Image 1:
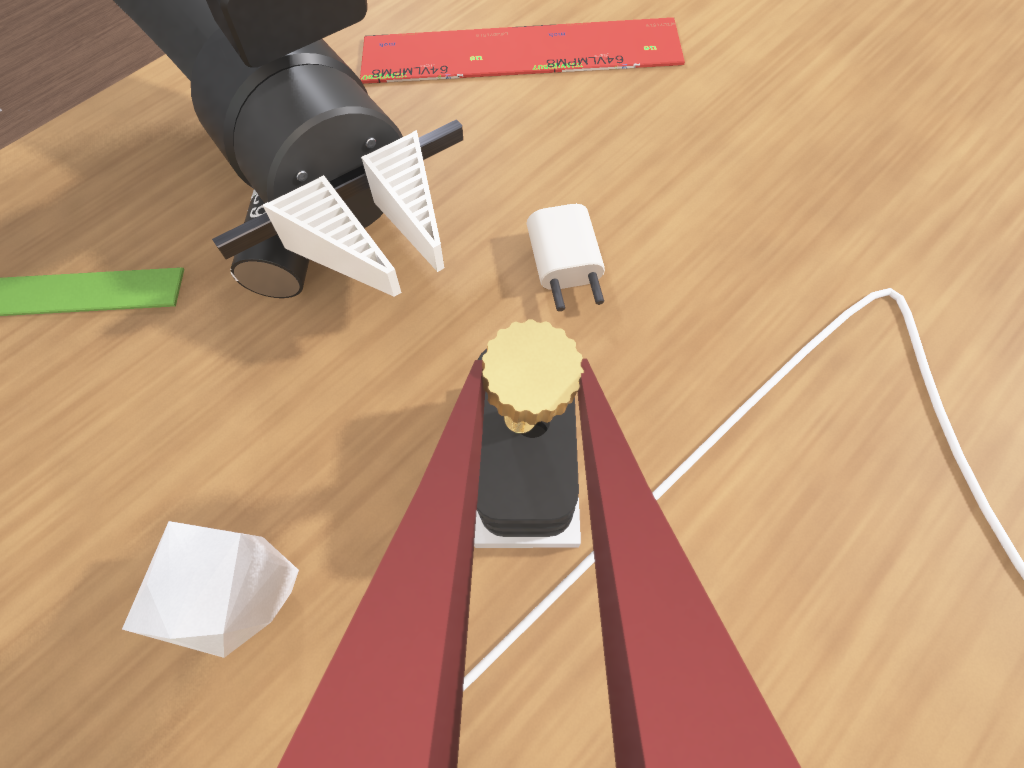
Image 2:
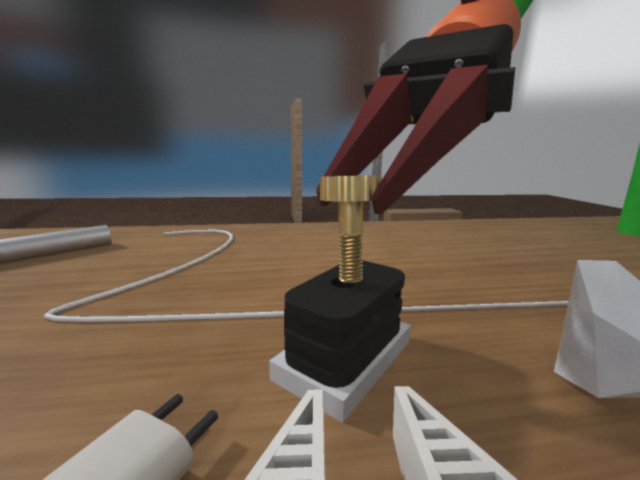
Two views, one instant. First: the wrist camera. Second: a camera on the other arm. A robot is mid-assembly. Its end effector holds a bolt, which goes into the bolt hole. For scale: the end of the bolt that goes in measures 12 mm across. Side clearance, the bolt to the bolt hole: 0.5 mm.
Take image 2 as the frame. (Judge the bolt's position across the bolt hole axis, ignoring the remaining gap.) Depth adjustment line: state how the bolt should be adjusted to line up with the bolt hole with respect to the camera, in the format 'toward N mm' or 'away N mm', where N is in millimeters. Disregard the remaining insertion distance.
away 2.3 mm
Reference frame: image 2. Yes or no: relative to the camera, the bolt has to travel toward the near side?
No
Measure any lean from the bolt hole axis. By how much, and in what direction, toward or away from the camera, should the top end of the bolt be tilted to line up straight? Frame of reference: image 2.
5.9° toward the camera
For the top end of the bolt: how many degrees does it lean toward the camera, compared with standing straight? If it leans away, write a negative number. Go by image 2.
-5.9°
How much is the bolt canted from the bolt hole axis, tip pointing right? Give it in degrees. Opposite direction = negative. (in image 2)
2.8
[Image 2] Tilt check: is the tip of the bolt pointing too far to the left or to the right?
right
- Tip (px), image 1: (520, 418)
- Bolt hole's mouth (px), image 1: (532, 421)
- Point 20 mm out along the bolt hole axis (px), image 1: (532, 400)
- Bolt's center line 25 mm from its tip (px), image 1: (525, 395)
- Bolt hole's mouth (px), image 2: (343, 282)
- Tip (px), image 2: (350, 279)
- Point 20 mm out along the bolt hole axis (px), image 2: (344, 245)
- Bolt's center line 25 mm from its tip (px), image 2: (350, 230)
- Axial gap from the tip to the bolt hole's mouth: 2.8 mm
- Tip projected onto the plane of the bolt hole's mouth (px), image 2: (350, 284)
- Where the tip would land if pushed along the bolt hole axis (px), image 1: (520, 421)
